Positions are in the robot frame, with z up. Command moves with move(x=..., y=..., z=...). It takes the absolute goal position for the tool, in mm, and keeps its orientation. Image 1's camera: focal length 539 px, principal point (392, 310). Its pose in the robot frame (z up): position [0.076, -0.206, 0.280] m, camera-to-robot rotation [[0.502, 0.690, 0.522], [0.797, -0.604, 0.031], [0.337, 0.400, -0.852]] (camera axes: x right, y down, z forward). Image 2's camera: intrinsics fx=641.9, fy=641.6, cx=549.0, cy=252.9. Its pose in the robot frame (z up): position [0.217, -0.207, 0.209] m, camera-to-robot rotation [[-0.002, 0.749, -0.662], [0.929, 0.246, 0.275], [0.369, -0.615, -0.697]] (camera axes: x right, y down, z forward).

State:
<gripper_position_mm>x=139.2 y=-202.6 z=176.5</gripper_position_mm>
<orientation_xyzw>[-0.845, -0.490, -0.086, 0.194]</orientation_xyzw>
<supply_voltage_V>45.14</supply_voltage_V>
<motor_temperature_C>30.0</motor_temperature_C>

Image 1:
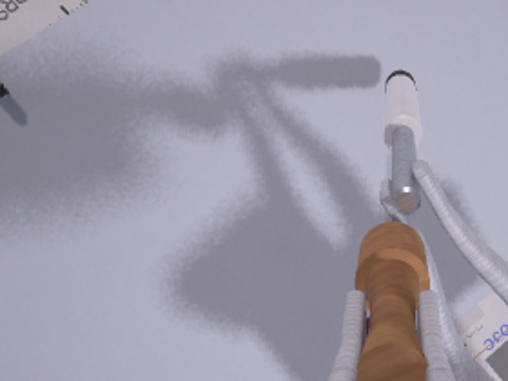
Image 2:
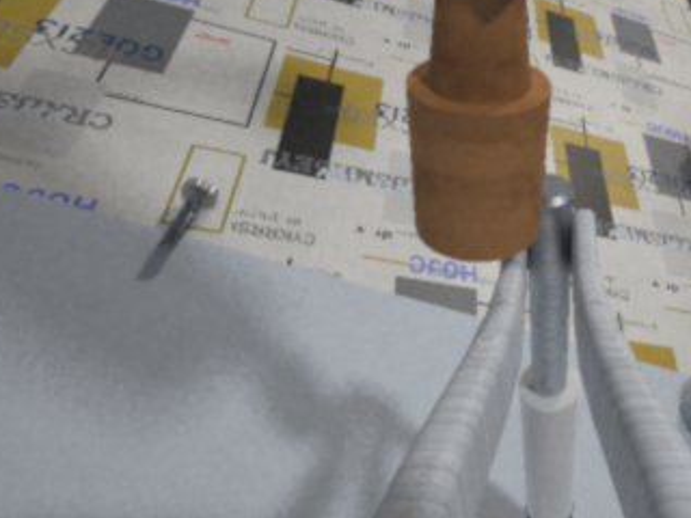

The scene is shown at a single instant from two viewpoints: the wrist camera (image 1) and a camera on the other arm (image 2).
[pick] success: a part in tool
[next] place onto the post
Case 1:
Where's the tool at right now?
x=139.2 y=-202.6 z=176.5
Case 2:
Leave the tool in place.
move(x=139.2, y=-202.6, z=176.5)
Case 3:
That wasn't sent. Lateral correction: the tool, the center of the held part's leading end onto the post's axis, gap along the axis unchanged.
move(x=128.1, y=-192.1, z=180.2)
